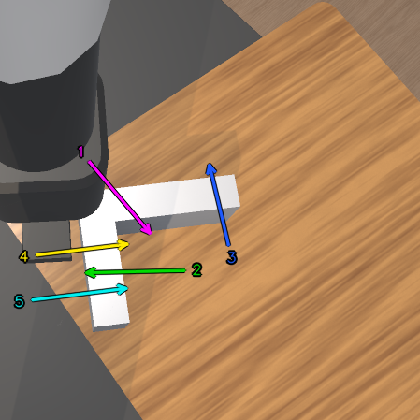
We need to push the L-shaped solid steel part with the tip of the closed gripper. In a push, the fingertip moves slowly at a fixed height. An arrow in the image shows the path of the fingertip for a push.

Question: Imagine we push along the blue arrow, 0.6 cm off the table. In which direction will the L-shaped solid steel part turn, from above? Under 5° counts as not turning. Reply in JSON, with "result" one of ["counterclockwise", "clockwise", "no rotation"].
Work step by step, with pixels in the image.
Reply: The push goes from (228, 245) to (209, 165).
In the image, it goes mostly up.
The center of mass is at (135, 234). Projected to the push's height, it's at (133, 238).
The push's line passes right of the center of mass.
Pushing up, right of the center of mass, turns it counterclockwise.
Answer: {"result": "counterclockwise"}
